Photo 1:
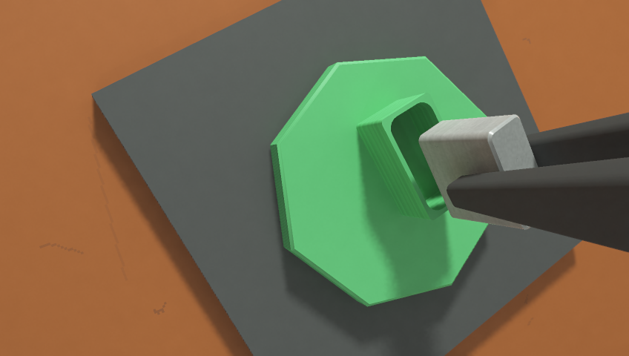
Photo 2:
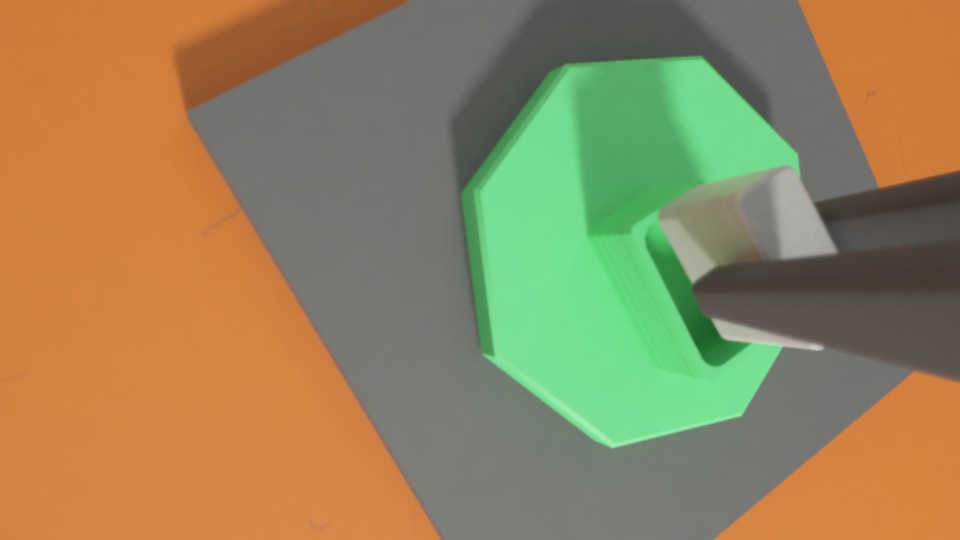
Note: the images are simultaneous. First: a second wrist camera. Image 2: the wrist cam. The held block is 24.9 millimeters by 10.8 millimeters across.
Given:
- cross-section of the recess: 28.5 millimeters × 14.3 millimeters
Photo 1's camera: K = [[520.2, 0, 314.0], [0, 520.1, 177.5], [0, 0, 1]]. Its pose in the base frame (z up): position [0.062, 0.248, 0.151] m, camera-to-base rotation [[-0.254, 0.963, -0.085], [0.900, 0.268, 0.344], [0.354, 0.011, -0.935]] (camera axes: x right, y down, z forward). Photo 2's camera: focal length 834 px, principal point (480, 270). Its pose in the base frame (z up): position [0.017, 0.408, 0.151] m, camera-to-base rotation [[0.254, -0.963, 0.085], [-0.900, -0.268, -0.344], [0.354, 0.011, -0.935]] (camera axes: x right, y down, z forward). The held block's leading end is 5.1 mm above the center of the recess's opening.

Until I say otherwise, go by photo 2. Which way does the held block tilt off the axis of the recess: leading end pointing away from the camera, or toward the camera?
away
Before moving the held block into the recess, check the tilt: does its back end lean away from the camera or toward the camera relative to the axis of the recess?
toward
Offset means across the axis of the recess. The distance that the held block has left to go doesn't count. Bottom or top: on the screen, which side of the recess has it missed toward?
top
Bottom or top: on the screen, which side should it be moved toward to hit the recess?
bottom
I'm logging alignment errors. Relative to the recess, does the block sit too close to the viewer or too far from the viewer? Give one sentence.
It sits too close to the viewer.
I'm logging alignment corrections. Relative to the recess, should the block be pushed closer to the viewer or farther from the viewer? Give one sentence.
It should be pushed farther from the viewer.
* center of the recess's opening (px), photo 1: (430, 156)
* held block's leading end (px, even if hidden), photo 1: (447, 169)
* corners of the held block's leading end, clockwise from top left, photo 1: (417, 139), (443, 121), (475, 198), (452, 217)
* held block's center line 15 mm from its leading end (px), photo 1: (491, 171)
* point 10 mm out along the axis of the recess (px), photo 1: (452, 155)
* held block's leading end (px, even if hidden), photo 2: (713, 262)
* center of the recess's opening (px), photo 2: (705, 283)
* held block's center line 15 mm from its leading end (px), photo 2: (765, 259)
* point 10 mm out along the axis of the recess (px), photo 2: (743, 284)
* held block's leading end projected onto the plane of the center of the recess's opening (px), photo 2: (695, 262)
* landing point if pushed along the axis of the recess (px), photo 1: (436, 169)
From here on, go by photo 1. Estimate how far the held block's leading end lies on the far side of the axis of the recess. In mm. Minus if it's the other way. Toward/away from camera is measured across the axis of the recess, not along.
2
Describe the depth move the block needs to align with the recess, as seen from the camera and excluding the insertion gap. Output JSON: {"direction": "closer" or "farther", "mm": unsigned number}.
{"direction": "closer", "mm": 2}
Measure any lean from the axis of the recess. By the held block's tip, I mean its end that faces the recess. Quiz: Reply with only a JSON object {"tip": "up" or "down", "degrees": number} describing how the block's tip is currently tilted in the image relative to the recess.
{"tip": "up", "degrees": 2}
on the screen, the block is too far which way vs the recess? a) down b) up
a
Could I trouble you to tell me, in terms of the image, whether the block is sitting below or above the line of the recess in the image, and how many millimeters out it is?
Below, 4 mm
